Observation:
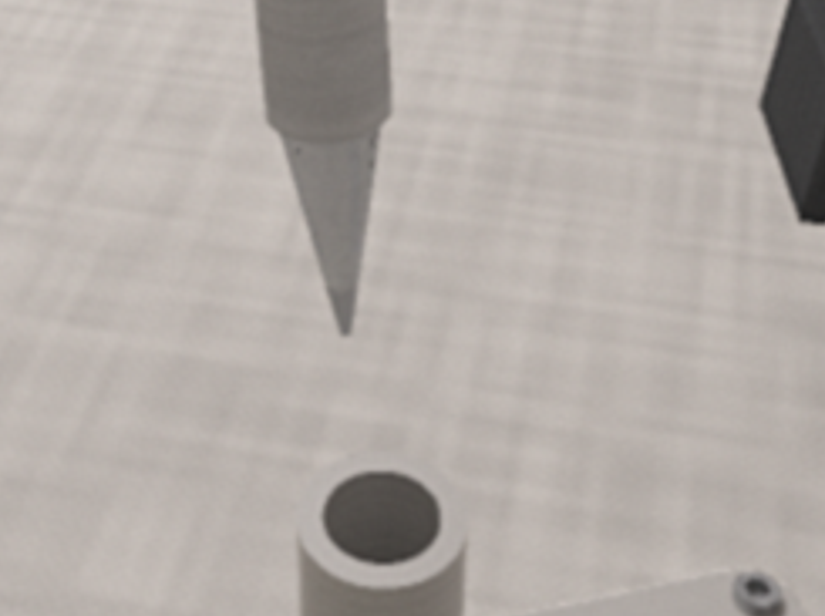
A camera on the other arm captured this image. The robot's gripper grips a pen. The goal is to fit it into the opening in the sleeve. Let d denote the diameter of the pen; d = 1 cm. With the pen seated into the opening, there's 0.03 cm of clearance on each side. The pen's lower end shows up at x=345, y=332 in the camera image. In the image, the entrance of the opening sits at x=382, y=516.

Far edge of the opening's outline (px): x=381, y=470
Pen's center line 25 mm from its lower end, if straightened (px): x=345, y=87
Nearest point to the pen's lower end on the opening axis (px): x=384, y=345
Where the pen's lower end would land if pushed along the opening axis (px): x=346, y=502

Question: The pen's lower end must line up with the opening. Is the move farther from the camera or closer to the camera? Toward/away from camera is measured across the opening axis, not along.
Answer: Closer

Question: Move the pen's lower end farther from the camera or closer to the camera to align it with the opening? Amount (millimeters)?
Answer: Closer, 2 mm

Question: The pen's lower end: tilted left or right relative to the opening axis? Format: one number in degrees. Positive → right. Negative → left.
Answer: 3.5

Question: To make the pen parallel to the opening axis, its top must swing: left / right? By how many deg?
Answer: Right, 3.5°

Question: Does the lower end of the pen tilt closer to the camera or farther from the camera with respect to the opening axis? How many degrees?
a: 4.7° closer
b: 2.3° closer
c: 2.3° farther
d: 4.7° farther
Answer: a
